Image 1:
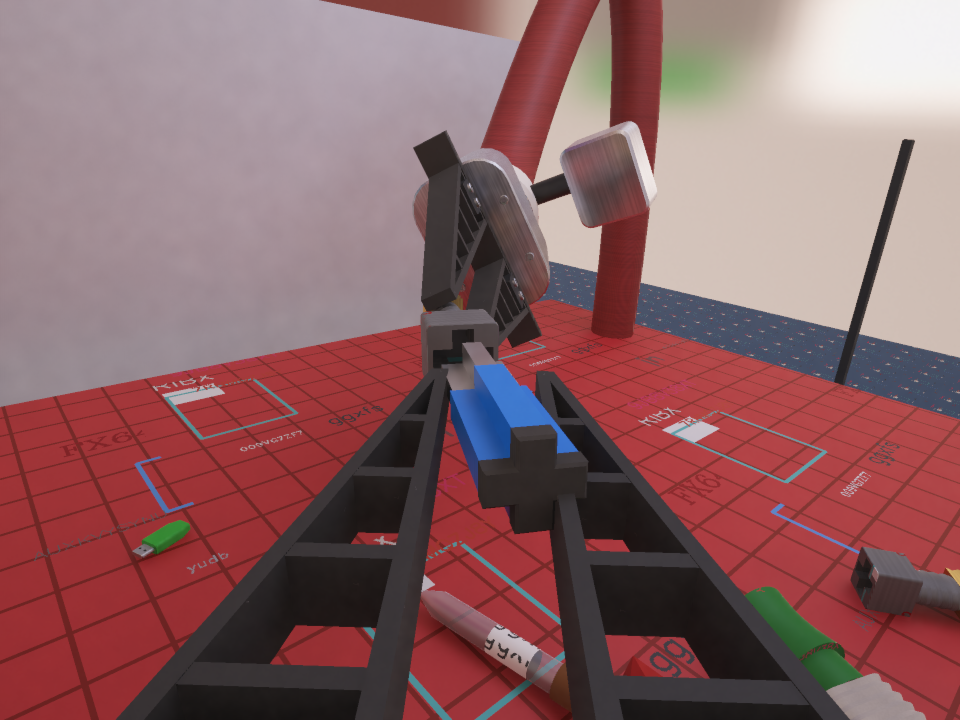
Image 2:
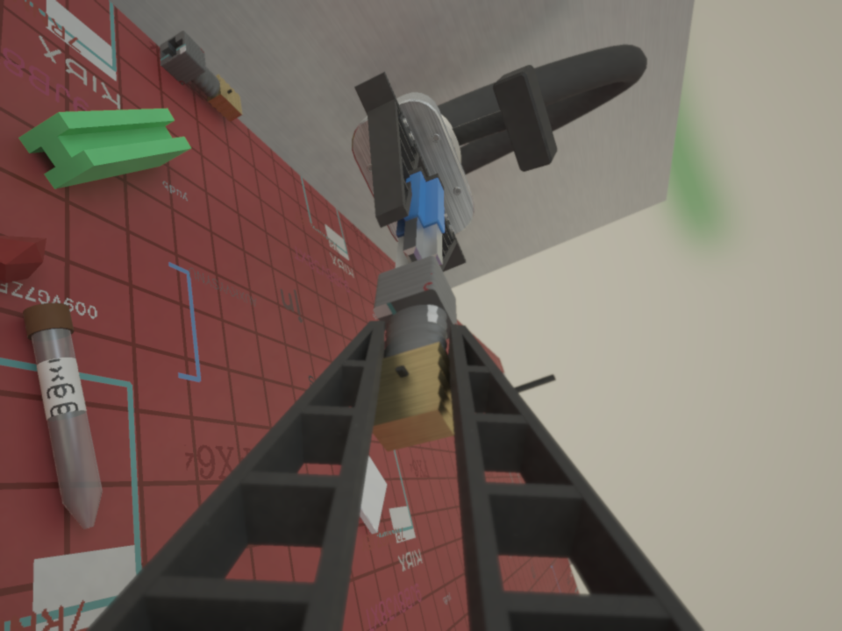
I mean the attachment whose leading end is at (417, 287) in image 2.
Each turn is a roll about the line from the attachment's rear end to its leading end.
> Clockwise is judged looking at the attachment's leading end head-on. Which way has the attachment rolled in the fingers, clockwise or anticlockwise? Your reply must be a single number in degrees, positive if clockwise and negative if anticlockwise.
26

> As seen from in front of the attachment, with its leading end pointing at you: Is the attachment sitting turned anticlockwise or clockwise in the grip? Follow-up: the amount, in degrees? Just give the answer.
Clockwise, 26 degrees
